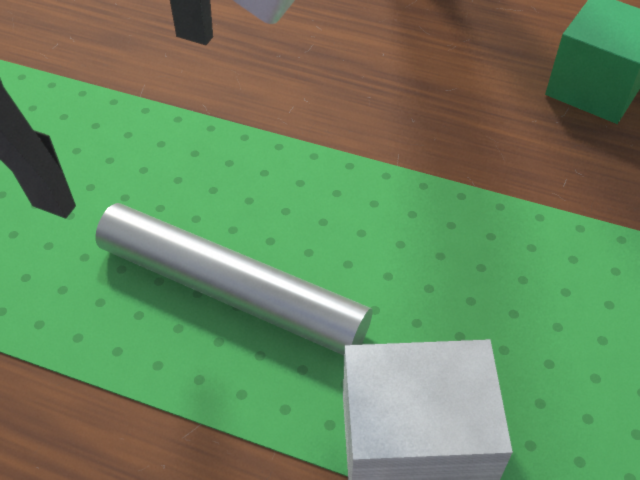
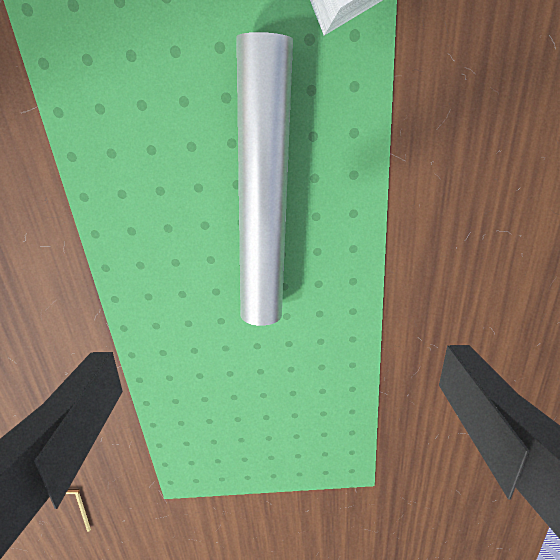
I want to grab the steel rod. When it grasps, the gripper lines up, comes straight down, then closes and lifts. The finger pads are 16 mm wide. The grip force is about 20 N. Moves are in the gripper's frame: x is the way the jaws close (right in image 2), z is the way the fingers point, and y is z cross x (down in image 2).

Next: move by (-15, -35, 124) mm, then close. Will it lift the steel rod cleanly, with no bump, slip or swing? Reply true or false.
true

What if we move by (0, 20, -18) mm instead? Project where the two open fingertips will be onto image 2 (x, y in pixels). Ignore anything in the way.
(107, 462) and (456, 455)

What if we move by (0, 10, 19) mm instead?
(142, 361) and (418, 355)

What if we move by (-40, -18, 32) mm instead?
(39, 283) and (314, 278)

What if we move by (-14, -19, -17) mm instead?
(24, 356) and (428, 348)
